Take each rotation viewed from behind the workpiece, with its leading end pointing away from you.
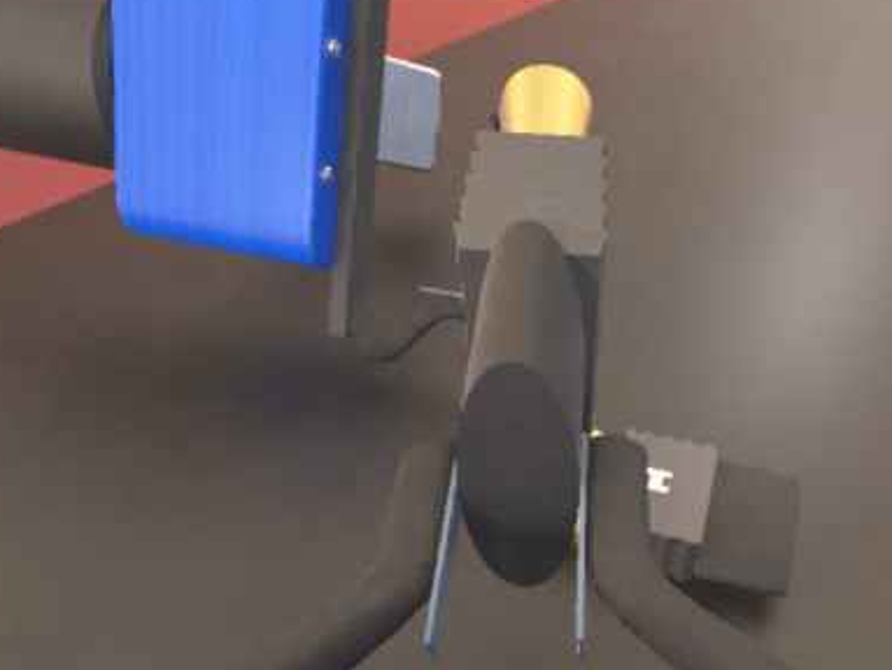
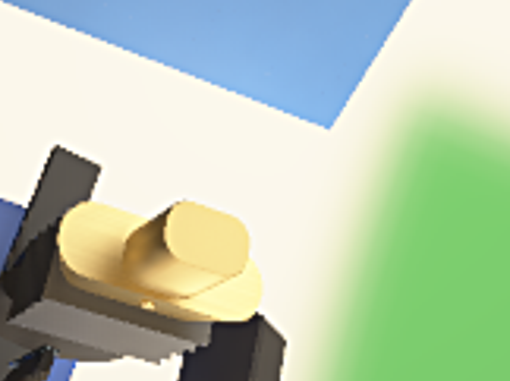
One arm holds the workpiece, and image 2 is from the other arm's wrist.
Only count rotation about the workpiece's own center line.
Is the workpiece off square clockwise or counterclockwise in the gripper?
clockwise
